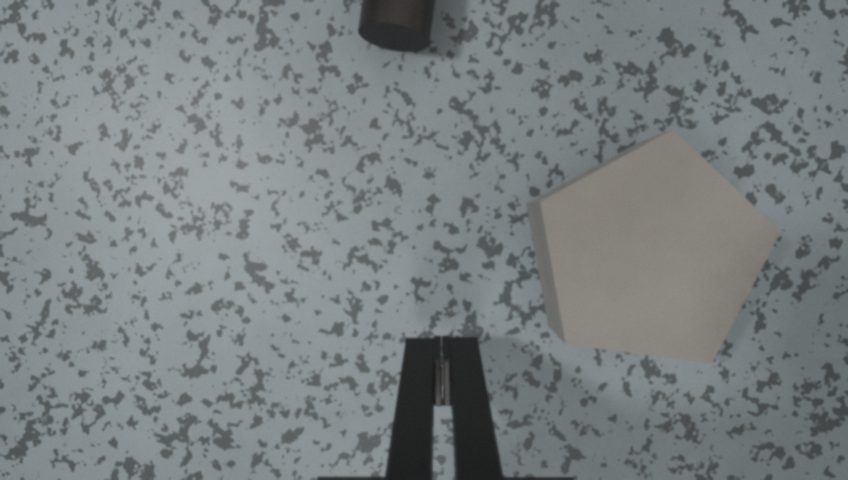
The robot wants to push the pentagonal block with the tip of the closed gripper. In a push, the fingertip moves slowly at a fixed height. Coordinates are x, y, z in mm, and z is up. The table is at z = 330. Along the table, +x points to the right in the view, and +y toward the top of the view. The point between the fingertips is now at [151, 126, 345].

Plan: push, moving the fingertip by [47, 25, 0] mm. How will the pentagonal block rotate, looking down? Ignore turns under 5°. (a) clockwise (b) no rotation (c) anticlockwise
b

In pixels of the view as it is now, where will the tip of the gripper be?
[605, 271]

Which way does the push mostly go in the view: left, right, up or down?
right

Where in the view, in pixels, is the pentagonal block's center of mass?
[637, 252]

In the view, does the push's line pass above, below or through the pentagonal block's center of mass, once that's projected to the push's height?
Through it
